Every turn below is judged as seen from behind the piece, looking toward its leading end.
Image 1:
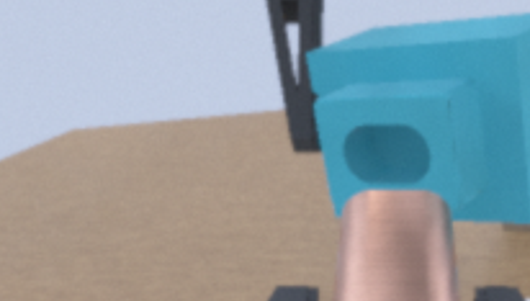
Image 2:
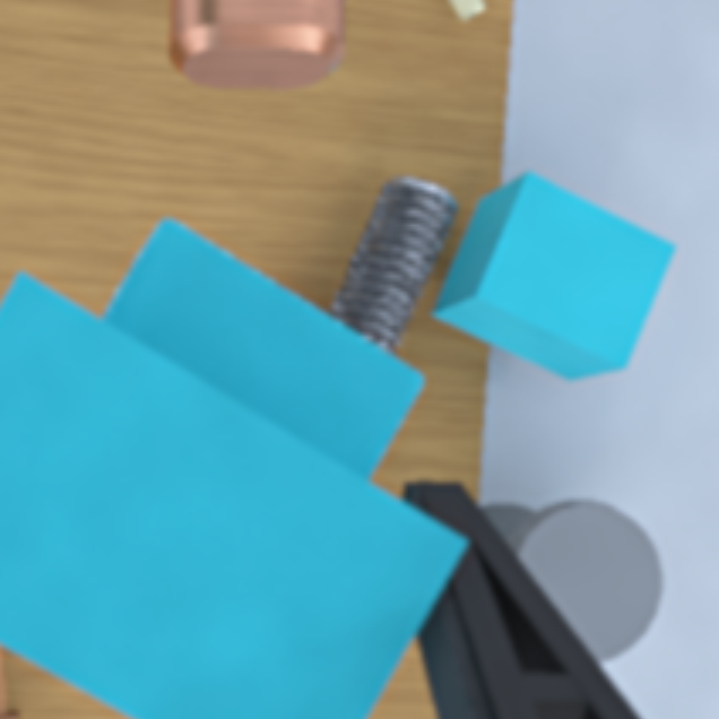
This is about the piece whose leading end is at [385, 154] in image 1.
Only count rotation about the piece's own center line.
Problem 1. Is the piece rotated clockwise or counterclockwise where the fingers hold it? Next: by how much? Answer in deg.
clockwise, 9°

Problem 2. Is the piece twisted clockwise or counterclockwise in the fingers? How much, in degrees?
clockwise, 9°

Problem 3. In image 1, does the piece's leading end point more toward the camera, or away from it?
toward
